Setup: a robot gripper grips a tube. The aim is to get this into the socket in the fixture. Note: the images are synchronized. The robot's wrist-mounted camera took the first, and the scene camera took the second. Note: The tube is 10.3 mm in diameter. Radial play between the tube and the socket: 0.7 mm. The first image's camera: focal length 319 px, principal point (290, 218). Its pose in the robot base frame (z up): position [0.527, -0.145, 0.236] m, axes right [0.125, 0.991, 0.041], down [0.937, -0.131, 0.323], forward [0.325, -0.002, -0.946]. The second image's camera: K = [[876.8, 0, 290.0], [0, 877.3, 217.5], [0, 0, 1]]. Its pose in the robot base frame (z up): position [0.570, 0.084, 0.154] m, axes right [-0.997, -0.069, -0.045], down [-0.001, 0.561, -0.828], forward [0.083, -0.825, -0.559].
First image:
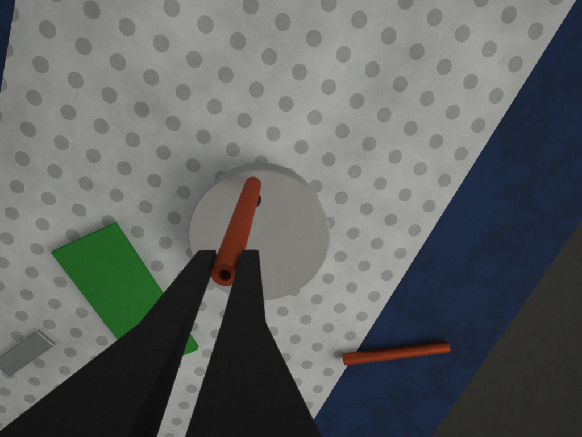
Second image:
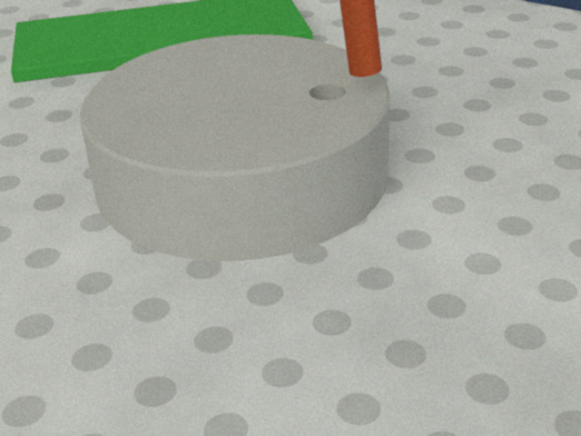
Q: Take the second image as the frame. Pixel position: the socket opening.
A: (327, 92)

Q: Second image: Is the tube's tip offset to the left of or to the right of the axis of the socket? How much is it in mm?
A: right, 12 mm

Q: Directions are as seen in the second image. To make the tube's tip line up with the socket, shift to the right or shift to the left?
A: left

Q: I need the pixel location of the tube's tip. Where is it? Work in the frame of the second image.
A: (365, 70)

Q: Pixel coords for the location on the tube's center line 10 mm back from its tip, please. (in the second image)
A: (361, 39)

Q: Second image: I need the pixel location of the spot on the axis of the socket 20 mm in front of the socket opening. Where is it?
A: (326, 32)

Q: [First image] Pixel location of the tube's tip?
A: (253, 184)

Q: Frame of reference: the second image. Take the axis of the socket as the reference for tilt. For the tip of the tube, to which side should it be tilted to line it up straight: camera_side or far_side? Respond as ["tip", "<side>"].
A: ["tip", "far_side"]

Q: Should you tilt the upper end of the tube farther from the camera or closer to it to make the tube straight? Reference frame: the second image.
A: closer

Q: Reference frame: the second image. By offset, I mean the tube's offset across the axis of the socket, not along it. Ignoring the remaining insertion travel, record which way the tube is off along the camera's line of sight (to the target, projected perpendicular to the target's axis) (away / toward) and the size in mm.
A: Toward, 3 mm

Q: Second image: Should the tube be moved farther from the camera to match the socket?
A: Yes

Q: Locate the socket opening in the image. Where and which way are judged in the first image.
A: (252, 199)

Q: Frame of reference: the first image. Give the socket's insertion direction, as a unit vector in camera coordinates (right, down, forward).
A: [-0.04, -0.32, 0.95]

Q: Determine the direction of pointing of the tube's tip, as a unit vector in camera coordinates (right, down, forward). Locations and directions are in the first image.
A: [0.00, -0.44, 0.90]

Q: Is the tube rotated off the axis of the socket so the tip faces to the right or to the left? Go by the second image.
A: right

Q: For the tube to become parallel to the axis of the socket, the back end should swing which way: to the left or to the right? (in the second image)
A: right

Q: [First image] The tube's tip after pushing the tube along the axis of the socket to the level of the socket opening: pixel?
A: (254, 181)

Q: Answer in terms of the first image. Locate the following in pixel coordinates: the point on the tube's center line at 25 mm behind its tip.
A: (248, 199)

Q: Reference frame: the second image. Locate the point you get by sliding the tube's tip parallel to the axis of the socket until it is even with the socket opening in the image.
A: (365, 96)

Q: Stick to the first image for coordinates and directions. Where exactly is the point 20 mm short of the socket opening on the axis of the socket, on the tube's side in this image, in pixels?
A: (250, 208)

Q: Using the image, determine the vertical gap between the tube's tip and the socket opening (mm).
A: 9 mm
